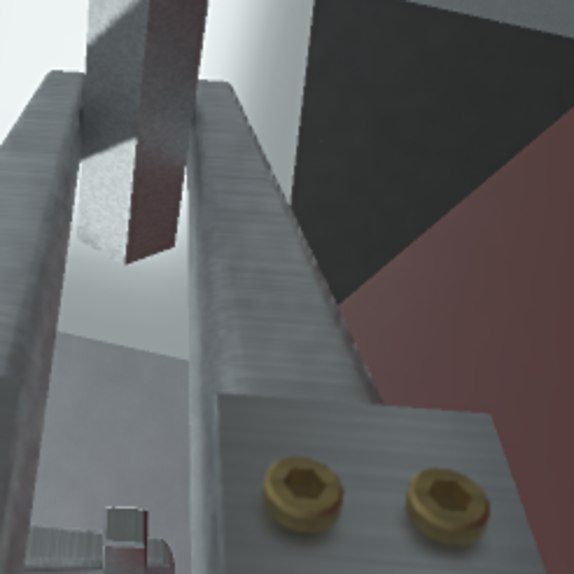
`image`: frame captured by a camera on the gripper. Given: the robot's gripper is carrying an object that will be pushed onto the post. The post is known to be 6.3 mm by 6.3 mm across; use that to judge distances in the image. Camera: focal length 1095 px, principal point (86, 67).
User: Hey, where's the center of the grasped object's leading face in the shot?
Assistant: (126, 223)

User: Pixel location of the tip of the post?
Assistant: (125, 524)

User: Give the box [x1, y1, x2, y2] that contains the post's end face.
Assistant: [105, 507, 144, 542]

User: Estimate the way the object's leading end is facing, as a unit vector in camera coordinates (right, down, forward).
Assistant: [-0.04, 0.75, 0.66]

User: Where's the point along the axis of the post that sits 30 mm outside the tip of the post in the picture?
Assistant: (124, 383)

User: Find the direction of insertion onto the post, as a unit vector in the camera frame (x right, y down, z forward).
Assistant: [0.02, 0.84, 0.55]

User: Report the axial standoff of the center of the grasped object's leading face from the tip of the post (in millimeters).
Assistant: 56

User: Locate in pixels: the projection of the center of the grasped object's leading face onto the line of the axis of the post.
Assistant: (122, 230)

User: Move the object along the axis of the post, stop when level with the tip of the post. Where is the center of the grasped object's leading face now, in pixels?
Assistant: (128, 517)

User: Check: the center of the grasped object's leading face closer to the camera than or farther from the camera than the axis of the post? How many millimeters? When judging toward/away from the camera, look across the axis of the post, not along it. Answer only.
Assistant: 1 mm farther

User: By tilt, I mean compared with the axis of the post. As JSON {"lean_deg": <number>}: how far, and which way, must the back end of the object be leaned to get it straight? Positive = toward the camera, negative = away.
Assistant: {"lean_deg": -8}

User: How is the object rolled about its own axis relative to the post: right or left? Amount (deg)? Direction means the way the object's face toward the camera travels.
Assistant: 0 deg
